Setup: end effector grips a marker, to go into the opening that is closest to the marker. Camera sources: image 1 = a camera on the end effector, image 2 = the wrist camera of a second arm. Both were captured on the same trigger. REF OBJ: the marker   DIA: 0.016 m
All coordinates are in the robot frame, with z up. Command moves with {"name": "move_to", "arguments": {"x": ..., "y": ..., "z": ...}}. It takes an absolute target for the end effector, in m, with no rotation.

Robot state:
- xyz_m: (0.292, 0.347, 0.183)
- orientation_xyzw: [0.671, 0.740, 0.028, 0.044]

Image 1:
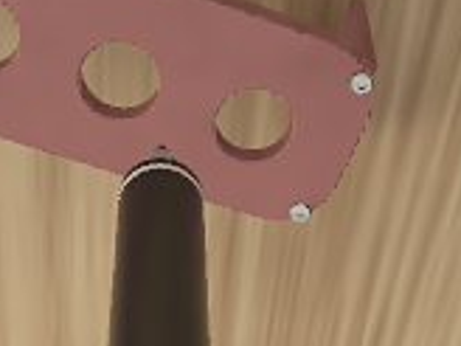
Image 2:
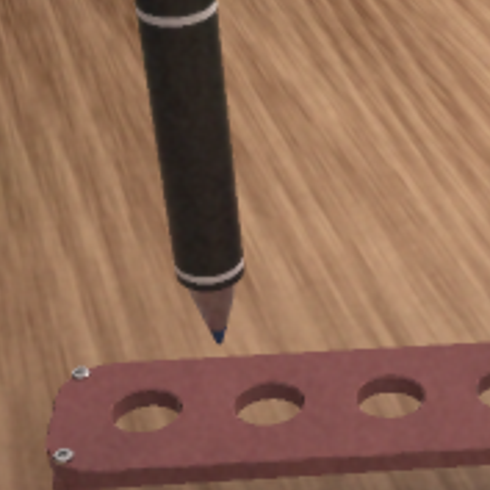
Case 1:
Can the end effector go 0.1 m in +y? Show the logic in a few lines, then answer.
Now at (0.292, 0.347, 0.183)
Move by (0.000, 0.100, 0.000)
x: 0.292 + 0.000 = 0.292
y: 0.347 + 0.100 = 0.447
z: 0.183 + 0.000 = 0.183
Final answer: {"name": "move_to", "arguments": {"x": 0.292, "y": 0.447, "z": 0.183}}
